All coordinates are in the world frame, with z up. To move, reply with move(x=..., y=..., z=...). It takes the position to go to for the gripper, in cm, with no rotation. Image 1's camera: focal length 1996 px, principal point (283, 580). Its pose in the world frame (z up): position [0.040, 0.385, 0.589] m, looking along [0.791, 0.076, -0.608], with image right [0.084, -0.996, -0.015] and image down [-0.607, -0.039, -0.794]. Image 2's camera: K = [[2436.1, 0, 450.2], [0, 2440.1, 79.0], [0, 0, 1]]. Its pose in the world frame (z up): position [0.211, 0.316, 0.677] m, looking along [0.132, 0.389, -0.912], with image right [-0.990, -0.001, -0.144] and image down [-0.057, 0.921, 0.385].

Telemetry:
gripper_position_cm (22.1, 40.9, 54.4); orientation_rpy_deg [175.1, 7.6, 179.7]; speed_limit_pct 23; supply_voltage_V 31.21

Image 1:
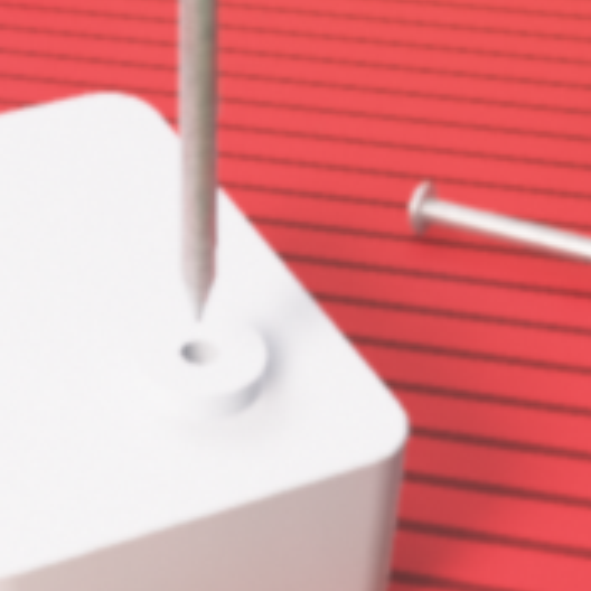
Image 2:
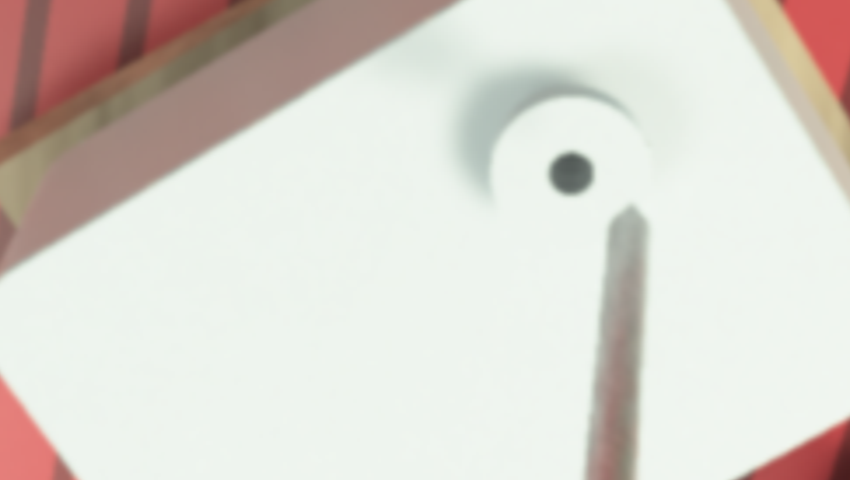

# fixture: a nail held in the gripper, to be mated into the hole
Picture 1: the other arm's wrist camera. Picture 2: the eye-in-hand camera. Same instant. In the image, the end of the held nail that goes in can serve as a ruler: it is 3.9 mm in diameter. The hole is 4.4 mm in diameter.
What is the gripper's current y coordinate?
40.9 cm
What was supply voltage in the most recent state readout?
31.21 V
